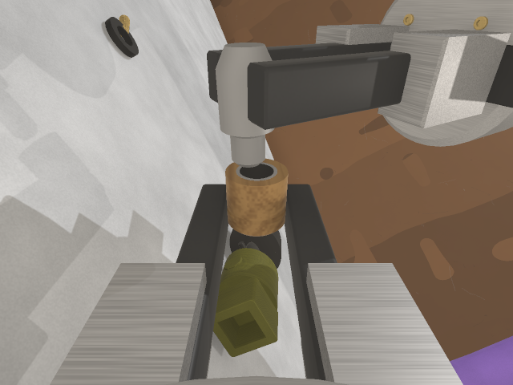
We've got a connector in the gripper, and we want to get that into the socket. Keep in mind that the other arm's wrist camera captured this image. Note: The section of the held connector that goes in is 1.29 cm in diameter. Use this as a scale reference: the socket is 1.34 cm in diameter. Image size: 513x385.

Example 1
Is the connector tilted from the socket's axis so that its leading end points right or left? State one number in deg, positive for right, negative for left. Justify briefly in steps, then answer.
Leading end at (248, 162)
30 mm back along its center line: (245, 80)
If it were straight, that would be at (248, 80)
The difference has a component of 2.1 px left
At about 2.99 px/mm, that's 2.1 / 2.99 = 0.7 mm
Its tail end leans asin(0.7 / 30) = 1° that way, so its leading end points right
So: 1

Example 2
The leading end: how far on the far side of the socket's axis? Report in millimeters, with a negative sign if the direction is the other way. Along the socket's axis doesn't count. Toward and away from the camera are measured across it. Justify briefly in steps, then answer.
Leading end at (248, 162), socket at (256, 170)
Gap along the axis ≈ 3.5 mm
Pushed straight in, it lands at (248, 170)
Its miss has a component of 0.3 px farther from the camera
Scale that way ≈ 1.16 px/mm
Offset = 0.3 / 1.16 = 0.3 mm
So: 0.3

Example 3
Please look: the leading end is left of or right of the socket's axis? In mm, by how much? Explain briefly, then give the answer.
Leading end at (248, 162), socket at (256, 170)
Gap along the axis ≈ 3.5 mm
Pushed straight in, it lands at (248, 170)
Its miss has a component of 7.9 px left
Scale that way ≈ 2.58 px/mm
Offset = 7.9 / 2.58 = 3.1 mm
So: Left, 3.1 mm

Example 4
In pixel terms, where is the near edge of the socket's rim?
(256, 178)

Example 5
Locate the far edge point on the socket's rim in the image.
(256, 163)

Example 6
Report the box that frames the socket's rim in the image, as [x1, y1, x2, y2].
[239, 163, 273, 178]

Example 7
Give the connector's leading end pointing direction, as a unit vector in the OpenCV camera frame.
[0.02, 0.86, 0.52]
